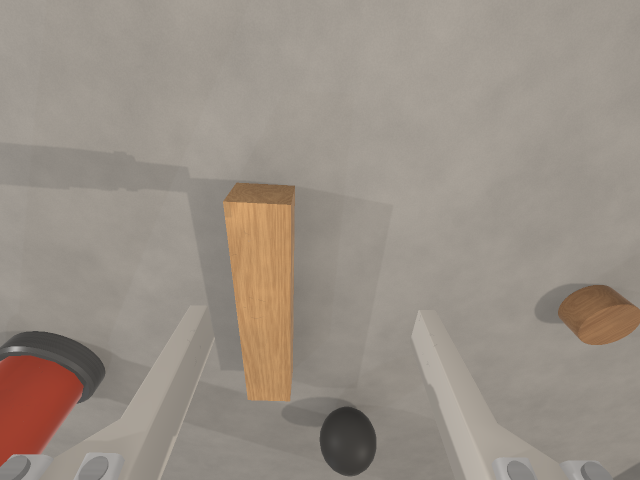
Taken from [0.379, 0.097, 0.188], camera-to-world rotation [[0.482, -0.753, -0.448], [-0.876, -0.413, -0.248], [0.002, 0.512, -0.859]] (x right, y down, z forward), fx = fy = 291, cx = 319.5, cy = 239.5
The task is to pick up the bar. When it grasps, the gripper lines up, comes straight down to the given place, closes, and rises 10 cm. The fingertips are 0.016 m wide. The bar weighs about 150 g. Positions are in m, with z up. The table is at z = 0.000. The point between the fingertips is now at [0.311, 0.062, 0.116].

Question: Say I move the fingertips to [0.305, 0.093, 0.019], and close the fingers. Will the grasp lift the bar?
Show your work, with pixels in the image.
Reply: Open fingertips: [210, 192] and [323, 195]
Their height above the table: 0.019 m
Way in: clear.
The fingers overlap it by 0.013 m from their tips.
Width at the pads: 0.038 m
Once gripped, the pads press on it head-on.
Weight: about 150 g
Center of mass: [267, 309], 0.098 m horizontally from the middle of where it's gripped
The pads can hold that.
Answer: Yes.

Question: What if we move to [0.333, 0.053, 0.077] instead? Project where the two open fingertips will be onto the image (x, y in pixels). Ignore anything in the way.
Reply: [276, 230] and [437, 234]

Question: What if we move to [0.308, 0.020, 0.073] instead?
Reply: [315, 291] and [450, 294]

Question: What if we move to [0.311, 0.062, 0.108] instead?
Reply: [218, 306] and [407, 310]

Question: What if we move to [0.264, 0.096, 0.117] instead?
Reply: [87, 372] and [269, 375]

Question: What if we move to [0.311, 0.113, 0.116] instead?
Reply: [47, 265] and [280, 270]

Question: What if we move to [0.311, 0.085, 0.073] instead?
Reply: [192, 232] and [346, 236]

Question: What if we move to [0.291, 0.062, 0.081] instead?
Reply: [221, 293] and [367, 296]

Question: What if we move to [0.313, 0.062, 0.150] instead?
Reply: [168, 426] and [457, 429]
